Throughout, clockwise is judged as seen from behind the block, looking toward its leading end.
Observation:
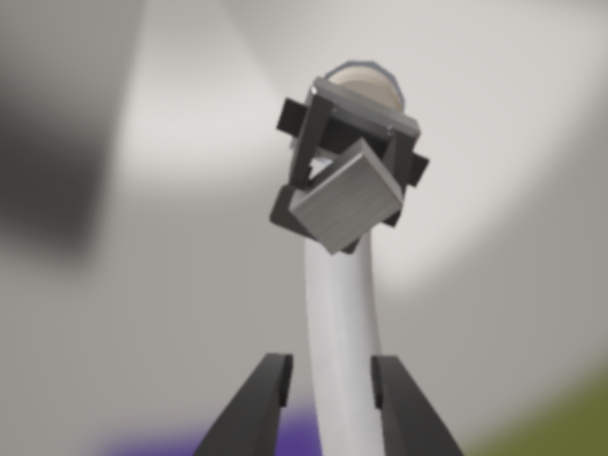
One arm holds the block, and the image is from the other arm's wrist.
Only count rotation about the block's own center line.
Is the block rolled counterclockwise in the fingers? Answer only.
Yes
